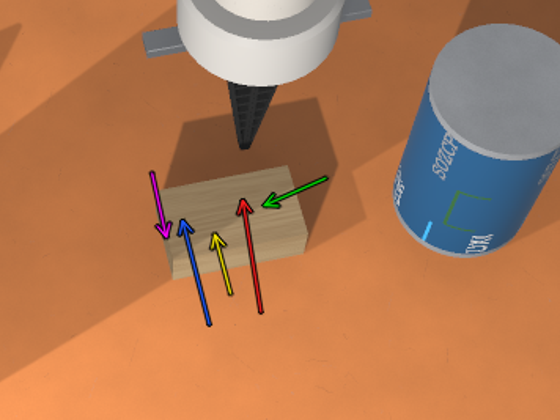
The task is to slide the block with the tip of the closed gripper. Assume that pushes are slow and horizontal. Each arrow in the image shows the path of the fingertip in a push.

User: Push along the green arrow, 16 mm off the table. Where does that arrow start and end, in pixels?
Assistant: From [326, 178] to [264, 205]

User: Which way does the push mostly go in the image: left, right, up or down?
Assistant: left

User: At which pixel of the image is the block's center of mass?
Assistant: [230, 222]

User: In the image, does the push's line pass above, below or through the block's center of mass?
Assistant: Through it

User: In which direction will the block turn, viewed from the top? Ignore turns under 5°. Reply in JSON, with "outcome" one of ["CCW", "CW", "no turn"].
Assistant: {"outcome": "no turn"}
